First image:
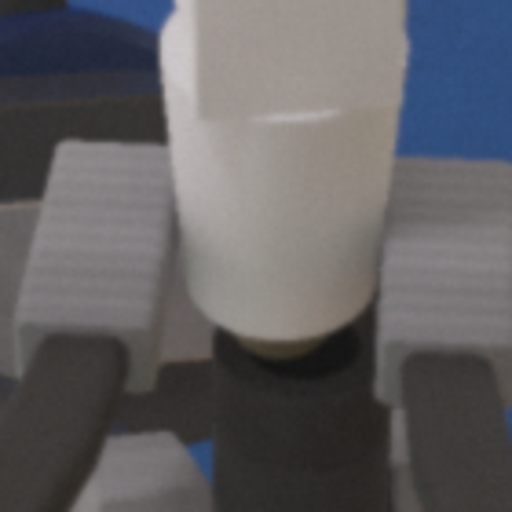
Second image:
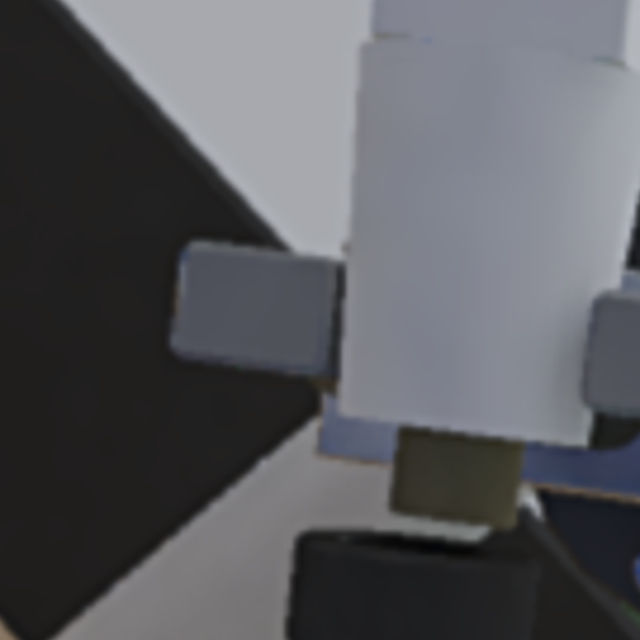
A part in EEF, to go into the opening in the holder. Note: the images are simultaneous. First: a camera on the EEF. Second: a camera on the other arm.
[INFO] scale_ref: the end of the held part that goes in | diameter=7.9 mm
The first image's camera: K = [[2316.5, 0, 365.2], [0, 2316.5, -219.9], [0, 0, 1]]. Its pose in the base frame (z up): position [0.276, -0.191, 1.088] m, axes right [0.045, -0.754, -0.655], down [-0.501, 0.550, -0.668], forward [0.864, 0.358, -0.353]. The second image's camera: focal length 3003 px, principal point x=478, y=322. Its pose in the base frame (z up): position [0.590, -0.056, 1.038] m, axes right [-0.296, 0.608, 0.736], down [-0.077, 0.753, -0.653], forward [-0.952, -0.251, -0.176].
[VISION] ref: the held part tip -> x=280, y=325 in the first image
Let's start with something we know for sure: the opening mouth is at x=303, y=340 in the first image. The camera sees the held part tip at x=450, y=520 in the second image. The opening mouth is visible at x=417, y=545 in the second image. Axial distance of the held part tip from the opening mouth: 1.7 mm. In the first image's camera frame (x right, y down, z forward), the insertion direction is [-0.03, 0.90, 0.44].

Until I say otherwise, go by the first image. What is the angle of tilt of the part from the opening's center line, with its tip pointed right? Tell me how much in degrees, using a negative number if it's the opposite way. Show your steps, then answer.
Tip at x=280, y=325
30 mm back along its center line: x=284, y=22
If it were straight, that would be at x=287, y=9
The difference has a component of 2.4 px left
At about 13.35 px/mm, that's 2.4 / 13.35 = 0.2 mm
Its tail end leans asin(0.2 / 30) = 0° that way
Answer: 0
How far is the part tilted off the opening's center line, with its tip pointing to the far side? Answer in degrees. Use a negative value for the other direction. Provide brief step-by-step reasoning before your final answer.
If it were straight, the part would be seen about 51° from end-on
It's seen about 47° from end-on
Its tail end leans 51 - 47 = 4° to the near side, so its tip points to the far side
Answer: 4
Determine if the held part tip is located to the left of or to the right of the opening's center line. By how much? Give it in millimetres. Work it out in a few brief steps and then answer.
Tip at x=280, y=325, opening at x=303, y=340
Gap along the axis ≈ 1.7 mm
Pushed straight in, it lands at x=280, y=342
Its miss has a component of 22.8 px left
Scale that way ≈ 12.29 px/mm
Offset = 22.8 / 12.29 = 1.9 mm
Answer: left, 1.9 mm
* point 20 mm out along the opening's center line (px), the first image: x=308, y=136
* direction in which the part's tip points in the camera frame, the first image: [-0.03, 0.87, 0.49]
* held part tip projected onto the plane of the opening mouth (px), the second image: x=447, y=548
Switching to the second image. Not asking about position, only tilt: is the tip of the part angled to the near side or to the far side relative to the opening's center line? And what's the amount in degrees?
near side, 3°
